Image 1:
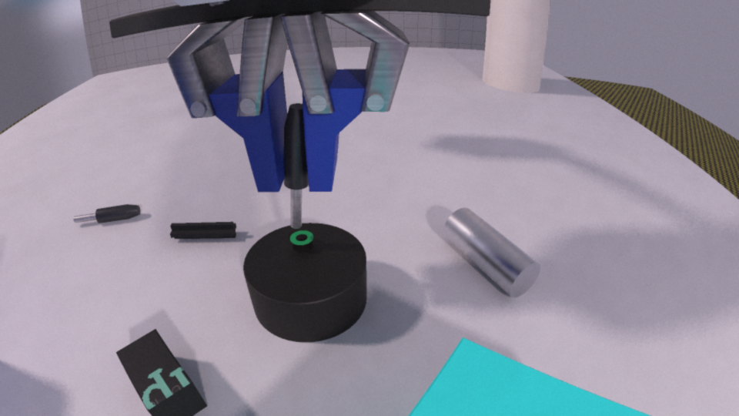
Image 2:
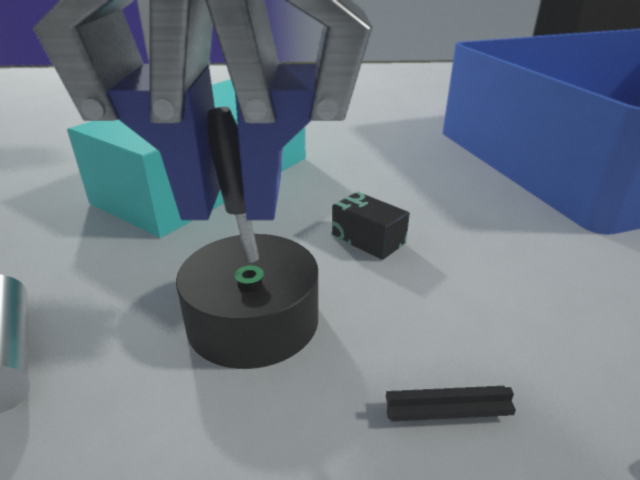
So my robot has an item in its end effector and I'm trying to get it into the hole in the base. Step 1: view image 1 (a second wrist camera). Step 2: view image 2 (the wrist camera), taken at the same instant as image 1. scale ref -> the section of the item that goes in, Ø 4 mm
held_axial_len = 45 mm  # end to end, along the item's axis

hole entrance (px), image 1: [301, 237]
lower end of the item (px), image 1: [296, 226]
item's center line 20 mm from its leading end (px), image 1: [296, 178]
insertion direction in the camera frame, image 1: [0.00, 0.84, 0.55]
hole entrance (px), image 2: [249, 274]
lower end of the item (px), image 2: [252, 260]
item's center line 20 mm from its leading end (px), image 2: [239, 200]
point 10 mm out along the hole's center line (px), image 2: [246, 246]
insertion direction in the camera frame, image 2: [0.00, 0.84, 0.55]
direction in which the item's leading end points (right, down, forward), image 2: [0.11, 0.83, 0.54]
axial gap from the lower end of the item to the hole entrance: 5.2 mm
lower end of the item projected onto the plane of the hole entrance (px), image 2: [254, 273]
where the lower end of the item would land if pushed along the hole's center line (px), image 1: [297, 237]
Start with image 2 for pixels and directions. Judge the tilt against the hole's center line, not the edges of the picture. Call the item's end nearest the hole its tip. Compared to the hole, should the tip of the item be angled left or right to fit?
Left.
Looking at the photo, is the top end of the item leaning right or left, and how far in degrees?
Left, 6°
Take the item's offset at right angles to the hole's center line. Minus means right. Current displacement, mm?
-1.5 mm
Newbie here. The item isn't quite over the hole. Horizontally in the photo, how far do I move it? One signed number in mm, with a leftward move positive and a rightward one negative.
+1.5 mm
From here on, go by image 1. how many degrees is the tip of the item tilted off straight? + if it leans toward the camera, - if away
-2°
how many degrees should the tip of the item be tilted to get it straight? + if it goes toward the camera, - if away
+2°
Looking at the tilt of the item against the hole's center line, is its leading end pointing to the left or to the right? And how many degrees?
left, 6 deg
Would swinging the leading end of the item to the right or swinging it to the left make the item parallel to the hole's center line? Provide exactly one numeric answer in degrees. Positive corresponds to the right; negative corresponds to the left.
6
